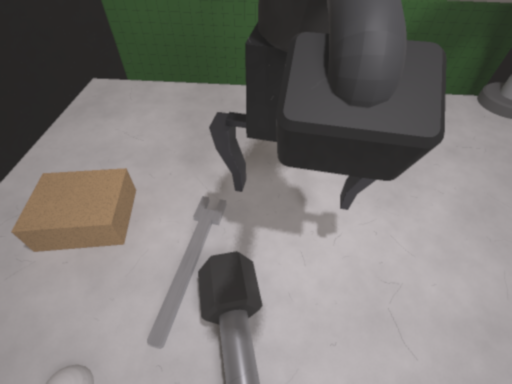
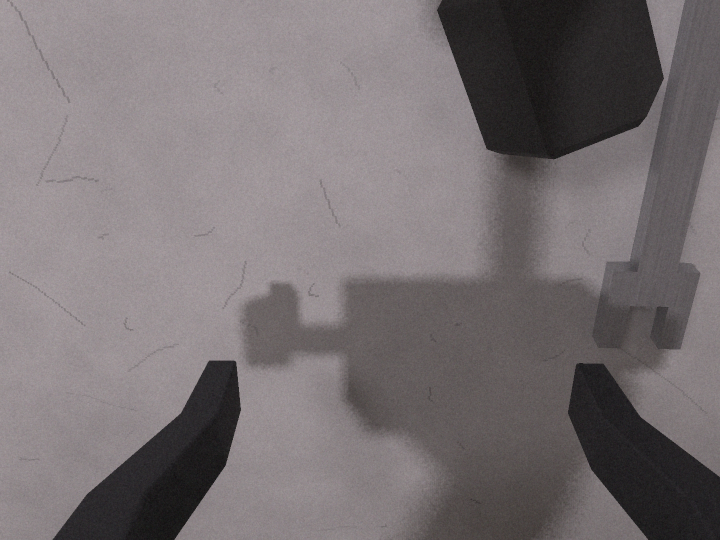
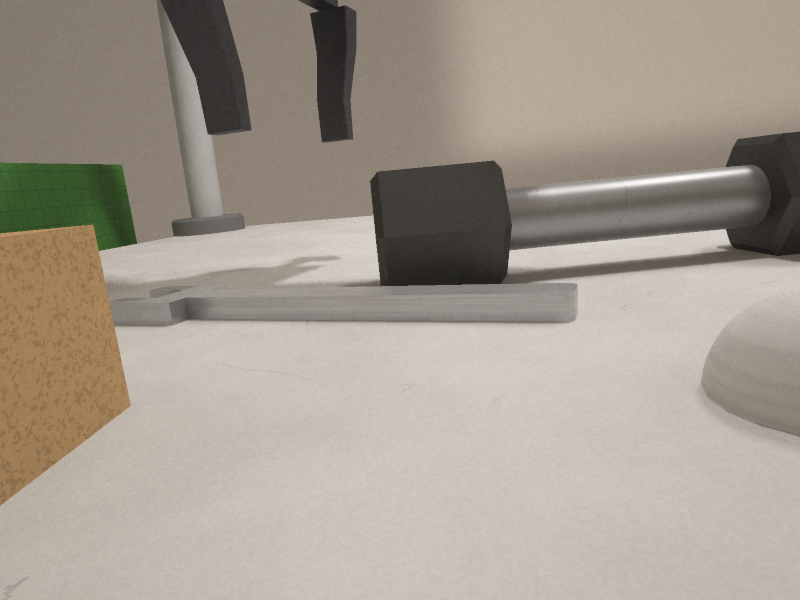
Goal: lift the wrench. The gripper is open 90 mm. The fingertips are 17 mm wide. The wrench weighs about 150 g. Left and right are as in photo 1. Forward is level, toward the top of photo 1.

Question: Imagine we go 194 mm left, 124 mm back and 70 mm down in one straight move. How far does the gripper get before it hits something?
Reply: About 102 mm
